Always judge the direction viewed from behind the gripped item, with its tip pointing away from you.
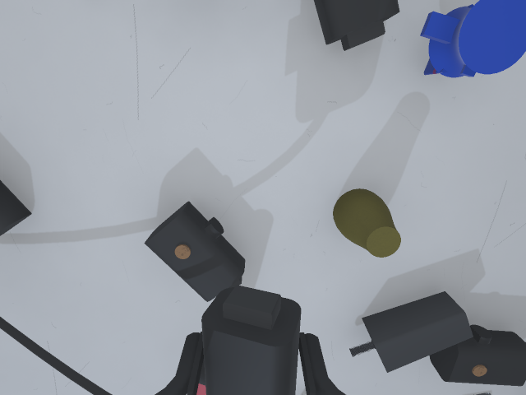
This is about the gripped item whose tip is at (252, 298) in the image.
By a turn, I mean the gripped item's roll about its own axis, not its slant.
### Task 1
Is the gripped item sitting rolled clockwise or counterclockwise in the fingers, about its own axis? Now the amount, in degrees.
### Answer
counterclockwise, 20°
